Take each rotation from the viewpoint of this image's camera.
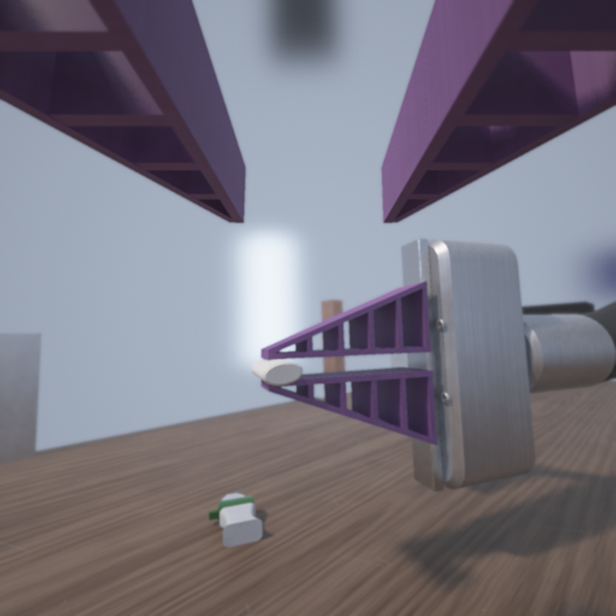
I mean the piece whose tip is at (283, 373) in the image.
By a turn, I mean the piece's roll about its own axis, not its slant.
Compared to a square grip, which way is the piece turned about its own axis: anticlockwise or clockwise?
Anticlockwise
